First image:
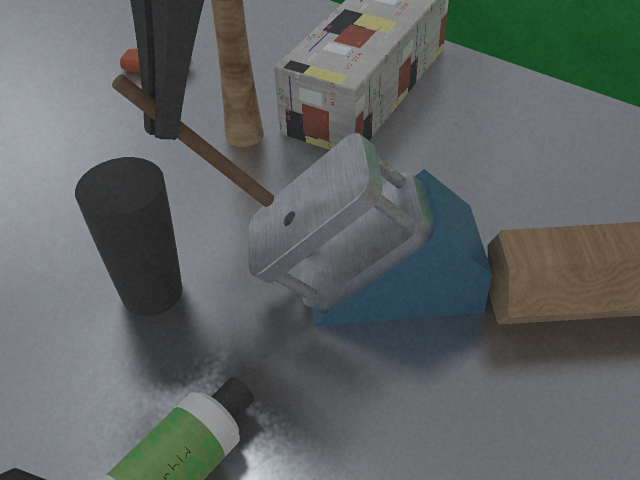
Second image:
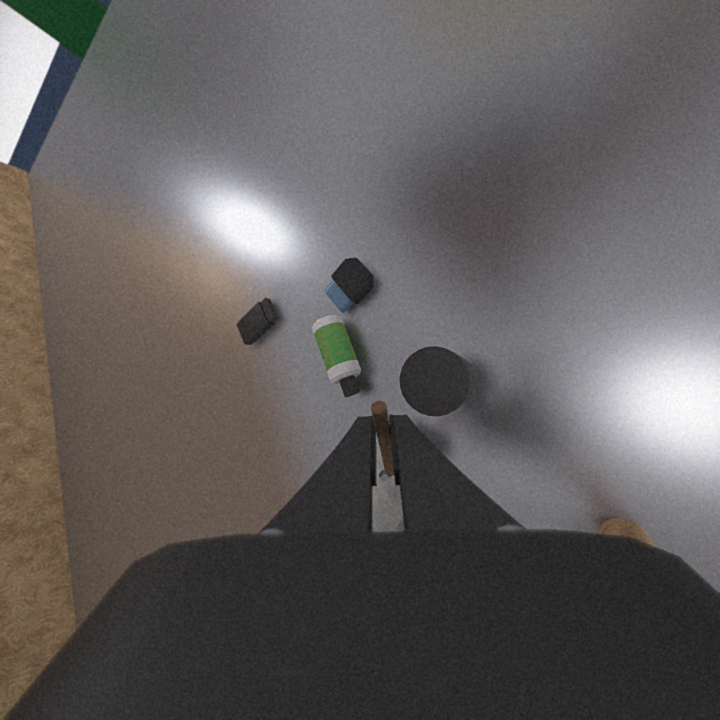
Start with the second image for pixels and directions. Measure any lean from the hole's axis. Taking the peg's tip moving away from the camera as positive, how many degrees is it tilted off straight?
5°
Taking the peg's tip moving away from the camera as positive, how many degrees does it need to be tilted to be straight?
-5°
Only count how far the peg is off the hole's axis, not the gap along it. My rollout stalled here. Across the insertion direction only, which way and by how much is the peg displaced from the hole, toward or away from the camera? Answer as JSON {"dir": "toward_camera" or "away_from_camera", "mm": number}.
{"dir": "toward_camera", "mm": 1.5}
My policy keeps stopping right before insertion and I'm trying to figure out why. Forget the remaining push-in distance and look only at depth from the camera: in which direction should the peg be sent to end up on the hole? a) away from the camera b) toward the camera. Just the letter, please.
a
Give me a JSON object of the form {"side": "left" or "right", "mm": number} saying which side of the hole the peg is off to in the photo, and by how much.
{"side": "right", "mm": 3.0}
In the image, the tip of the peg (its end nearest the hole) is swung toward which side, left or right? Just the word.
right
